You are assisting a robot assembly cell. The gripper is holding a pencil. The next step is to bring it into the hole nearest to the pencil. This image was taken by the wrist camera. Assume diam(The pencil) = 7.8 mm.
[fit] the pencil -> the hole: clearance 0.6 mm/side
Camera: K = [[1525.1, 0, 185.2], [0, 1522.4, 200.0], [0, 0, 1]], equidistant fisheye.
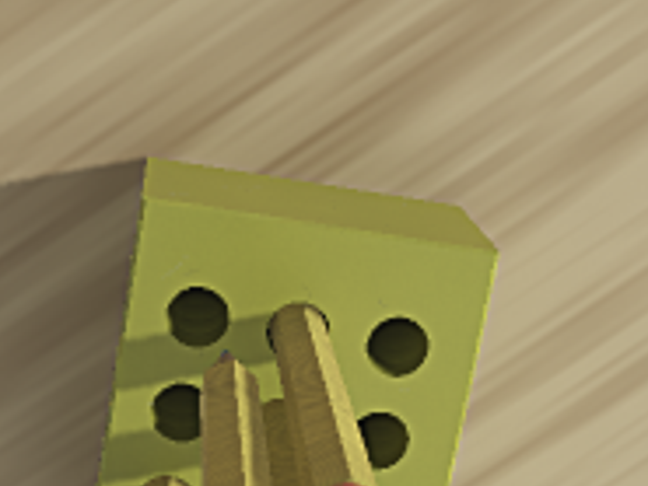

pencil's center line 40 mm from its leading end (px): (234, 460)
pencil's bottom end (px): (225, 352)
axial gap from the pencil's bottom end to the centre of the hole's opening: 8 mm
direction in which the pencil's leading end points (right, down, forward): [0.00, -0.21, 0.98]
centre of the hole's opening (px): (197, 317)

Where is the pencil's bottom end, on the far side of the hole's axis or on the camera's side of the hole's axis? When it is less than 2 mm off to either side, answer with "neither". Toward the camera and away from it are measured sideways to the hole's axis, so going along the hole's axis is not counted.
far side

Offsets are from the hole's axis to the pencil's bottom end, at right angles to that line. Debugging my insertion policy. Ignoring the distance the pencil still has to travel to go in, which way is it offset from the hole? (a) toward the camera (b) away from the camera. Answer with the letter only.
b
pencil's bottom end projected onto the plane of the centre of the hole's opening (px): (224, 336)
